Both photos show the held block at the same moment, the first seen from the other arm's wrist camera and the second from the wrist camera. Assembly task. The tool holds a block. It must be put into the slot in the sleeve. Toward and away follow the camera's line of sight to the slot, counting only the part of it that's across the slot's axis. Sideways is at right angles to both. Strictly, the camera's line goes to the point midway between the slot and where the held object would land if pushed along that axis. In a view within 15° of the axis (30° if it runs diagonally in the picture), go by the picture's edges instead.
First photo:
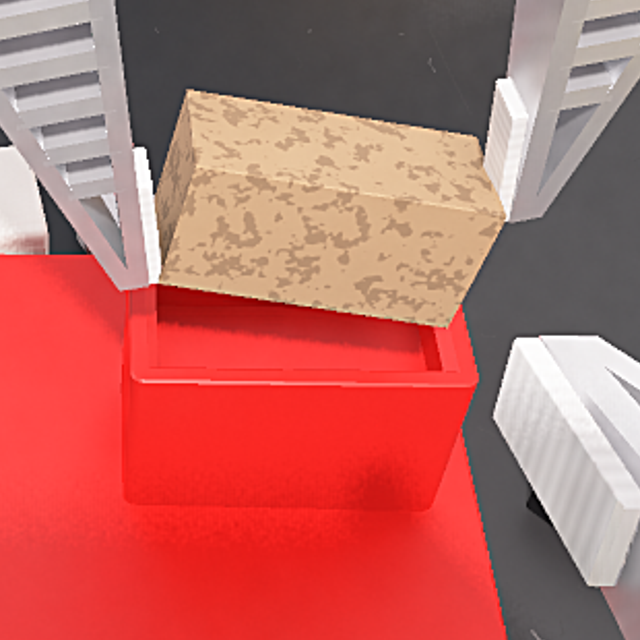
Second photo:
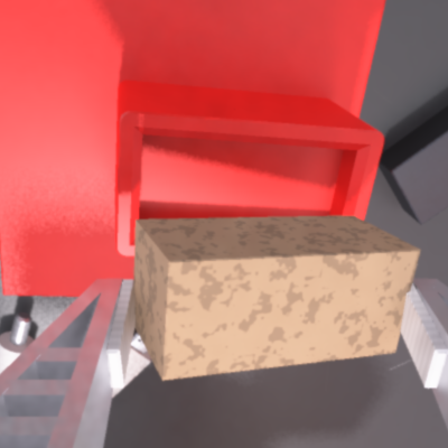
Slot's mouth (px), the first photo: (295, 313)
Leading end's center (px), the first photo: (295, 265)
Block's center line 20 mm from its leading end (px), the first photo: (337, 163)
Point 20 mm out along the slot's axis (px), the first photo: (311, 230)
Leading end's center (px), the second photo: (246, 267)
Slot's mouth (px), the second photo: (248, 195)
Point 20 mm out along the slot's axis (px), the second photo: (268, 230)
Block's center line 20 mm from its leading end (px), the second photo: (290, 307)
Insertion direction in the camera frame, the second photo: [-0.15, -0.52, 0.84]
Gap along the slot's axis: 20 mm
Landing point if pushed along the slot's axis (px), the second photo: (229, 229)
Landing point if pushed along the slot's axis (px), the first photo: (280, 347)
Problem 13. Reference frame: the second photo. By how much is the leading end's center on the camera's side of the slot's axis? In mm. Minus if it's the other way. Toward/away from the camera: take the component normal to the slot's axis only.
-5
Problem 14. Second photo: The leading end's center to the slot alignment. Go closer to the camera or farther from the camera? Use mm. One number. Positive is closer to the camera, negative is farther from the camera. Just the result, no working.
5
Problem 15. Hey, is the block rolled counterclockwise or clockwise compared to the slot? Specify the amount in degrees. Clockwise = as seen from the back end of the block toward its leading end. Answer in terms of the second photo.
0°
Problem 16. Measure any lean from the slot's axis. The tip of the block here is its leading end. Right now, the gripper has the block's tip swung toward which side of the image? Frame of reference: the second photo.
Left
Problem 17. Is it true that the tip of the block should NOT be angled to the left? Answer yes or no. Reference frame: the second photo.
yes
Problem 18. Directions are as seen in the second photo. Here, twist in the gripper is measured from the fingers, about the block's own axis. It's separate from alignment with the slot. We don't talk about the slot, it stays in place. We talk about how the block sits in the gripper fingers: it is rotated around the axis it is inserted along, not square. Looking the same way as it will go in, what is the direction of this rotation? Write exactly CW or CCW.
CW
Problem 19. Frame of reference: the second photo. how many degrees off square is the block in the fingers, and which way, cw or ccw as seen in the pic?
5° cw
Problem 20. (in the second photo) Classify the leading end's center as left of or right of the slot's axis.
Left
